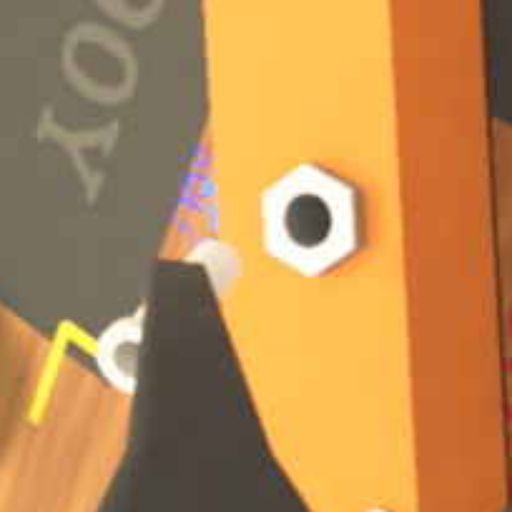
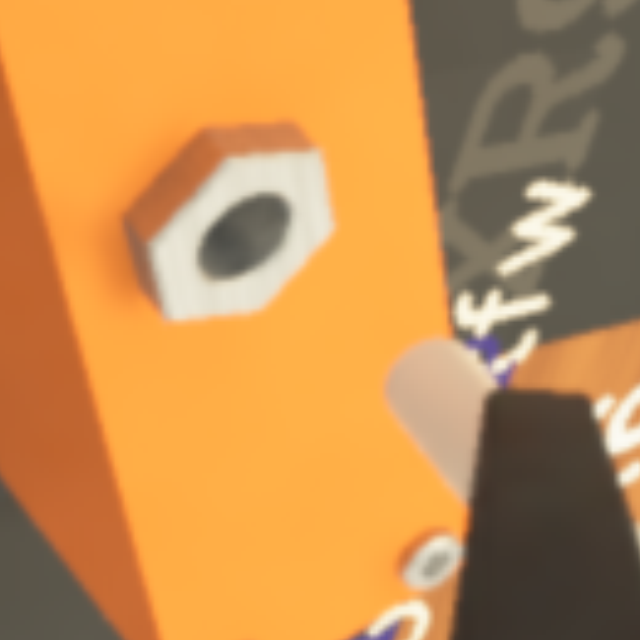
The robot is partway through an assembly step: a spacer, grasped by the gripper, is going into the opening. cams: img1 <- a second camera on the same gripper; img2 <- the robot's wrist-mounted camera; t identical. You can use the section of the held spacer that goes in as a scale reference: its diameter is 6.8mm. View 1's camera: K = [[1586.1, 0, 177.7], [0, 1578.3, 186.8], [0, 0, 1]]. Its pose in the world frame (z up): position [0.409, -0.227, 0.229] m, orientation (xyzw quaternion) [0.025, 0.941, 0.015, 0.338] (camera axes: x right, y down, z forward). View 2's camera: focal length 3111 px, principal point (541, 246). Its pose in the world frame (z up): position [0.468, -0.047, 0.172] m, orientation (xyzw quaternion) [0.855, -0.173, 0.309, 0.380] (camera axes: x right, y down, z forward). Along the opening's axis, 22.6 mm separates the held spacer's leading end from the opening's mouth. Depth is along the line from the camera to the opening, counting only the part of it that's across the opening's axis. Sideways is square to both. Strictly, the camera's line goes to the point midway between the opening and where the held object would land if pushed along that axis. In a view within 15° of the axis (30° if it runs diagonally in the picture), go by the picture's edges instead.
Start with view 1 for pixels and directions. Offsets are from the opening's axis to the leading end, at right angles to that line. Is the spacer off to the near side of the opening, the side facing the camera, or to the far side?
far
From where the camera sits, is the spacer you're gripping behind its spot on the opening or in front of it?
Behind
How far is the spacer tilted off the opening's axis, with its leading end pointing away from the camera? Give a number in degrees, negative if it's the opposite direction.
7
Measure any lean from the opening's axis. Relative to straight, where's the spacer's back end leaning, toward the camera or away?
It's leaning toward the camera.
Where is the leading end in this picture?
(217, 263)
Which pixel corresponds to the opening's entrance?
(307, 220)
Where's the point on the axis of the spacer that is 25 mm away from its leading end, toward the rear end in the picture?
(145, 345)
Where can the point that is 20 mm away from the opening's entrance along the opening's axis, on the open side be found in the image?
(235, 229)
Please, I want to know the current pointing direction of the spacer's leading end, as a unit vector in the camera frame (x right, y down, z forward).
[0.37, -0.36, 0.86]
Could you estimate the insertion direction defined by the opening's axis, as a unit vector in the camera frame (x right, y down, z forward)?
[0.55, -0.04, 0.83]
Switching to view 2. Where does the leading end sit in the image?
(430, 382)
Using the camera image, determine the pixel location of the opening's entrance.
(246, 239)
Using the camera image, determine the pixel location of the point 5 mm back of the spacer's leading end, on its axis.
(457, 416)
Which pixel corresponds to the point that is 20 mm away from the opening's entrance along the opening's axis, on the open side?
(396, 409)
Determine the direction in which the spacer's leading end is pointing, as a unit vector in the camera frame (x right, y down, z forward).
[-0.40, -0.42, 0.82]
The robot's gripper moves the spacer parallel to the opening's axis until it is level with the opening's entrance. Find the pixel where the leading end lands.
(256, 189)
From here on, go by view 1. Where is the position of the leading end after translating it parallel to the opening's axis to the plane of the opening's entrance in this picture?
(299, 250)
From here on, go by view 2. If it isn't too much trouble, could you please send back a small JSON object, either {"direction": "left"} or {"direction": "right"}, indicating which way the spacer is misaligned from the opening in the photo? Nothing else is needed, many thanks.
{"direction": "right"}
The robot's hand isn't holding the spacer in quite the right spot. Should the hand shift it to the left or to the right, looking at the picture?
It should shift it to the left.
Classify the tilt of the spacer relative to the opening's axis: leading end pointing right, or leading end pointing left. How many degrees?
right, 2 degrees
